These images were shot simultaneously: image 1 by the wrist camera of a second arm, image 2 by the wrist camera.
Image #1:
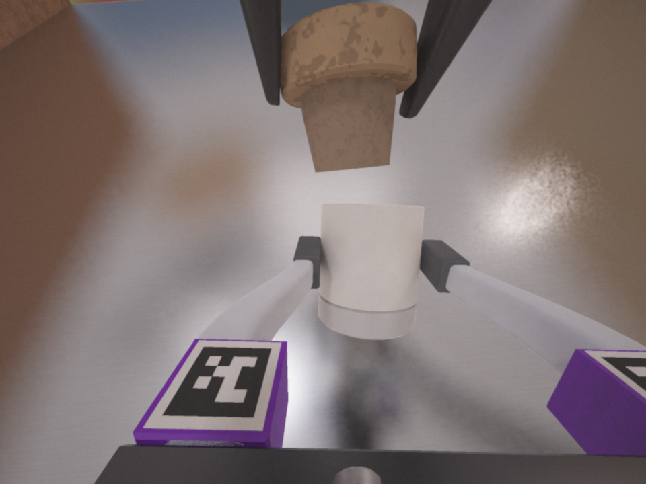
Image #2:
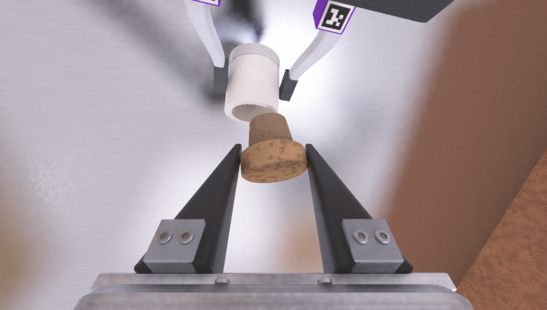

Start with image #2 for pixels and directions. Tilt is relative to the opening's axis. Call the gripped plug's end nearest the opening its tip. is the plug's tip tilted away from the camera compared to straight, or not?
yes

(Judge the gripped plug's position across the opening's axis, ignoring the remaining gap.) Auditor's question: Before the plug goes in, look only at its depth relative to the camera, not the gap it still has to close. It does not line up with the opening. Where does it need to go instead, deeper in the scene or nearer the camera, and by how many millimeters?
Deeper in the scene, 13 mm

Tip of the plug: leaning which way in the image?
Left

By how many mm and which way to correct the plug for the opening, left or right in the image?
13 mm left
